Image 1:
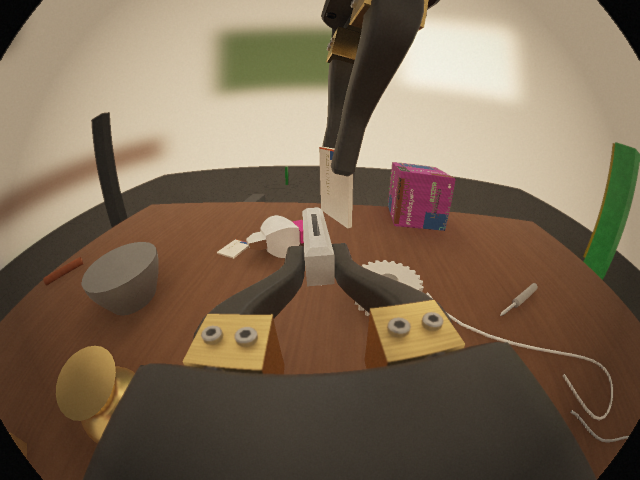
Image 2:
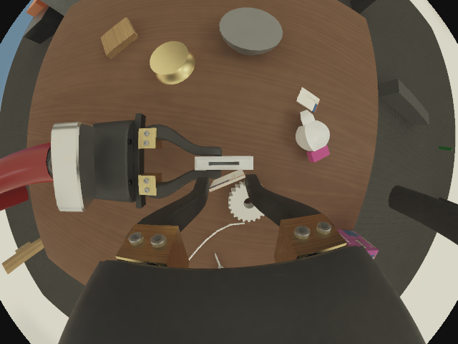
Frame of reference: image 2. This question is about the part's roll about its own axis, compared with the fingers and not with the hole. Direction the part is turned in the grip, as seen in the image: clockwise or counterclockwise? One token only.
counterclockwise

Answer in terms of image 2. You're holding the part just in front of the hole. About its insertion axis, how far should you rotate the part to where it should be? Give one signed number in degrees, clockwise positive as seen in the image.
+22.6°

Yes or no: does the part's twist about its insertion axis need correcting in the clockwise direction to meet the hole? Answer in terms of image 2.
Yes

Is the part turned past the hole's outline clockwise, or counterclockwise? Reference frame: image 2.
counterclockwise

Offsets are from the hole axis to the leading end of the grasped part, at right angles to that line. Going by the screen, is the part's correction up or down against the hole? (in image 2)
The correction is up on the screen.

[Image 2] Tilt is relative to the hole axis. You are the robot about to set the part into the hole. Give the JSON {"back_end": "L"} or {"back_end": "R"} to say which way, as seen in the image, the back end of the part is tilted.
{"back_end": "L"}

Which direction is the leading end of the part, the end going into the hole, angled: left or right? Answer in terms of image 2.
right

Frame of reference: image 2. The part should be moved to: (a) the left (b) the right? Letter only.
a
